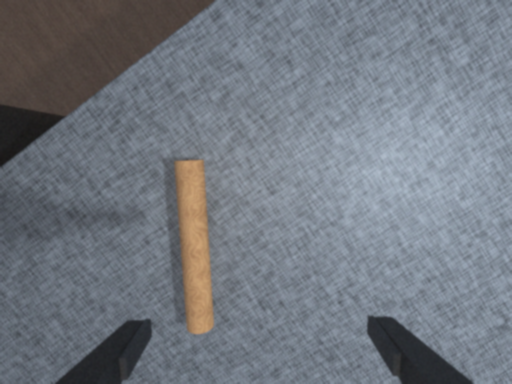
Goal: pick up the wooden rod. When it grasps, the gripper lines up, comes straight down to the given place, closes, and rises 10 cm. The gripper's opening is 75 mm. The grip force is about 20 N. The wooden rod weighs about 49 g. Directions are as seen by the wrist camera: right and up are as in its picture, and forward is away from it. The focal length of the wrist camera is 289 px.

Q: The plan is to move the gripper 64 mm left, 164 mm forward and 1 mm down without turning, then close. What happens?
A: It's held firmly, and lifts cleanly.

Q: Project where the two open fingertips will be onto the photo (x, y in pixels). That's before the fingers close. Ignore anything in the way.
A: [146, 244] and [228, 242]

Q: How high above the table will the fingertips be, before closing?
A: 13 mm
